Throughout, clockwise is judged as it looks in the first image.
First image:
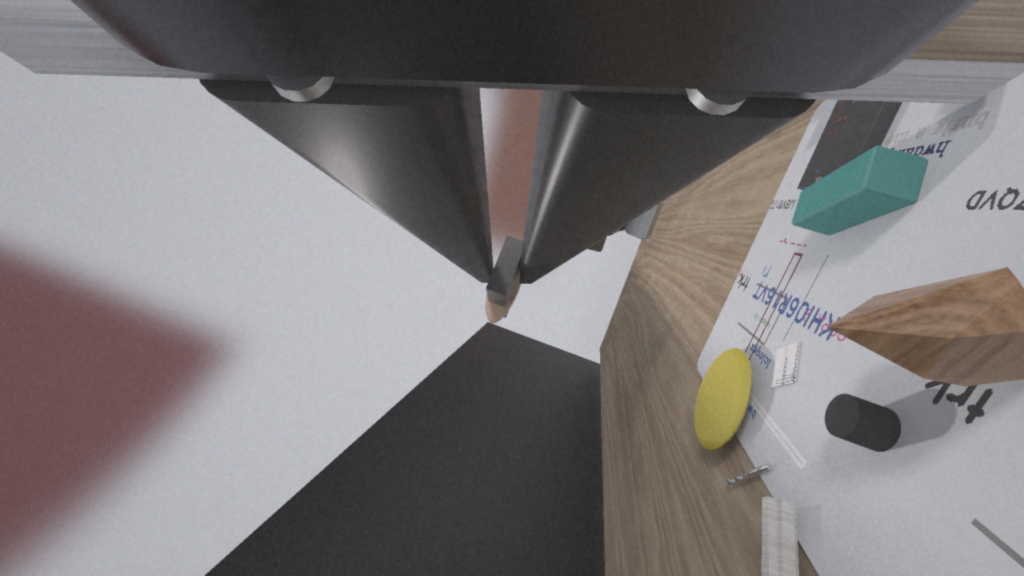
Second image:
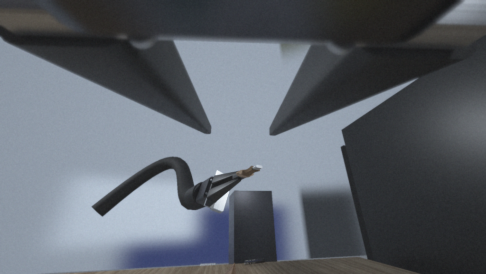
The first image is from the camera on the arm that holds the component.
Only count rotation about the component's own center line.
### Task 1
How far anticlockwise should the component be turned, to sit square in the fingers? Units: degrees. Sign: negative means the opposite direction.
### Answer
20
